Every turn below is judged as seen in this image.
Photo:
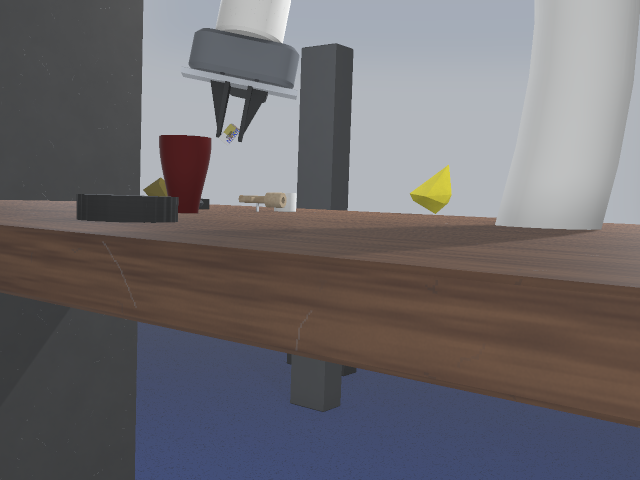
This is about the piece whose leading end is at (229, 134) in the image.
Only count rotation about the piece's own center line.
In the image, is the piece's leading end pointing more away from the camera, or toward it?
toward
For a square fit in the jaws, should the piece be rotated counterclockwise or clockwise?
counterclockwise
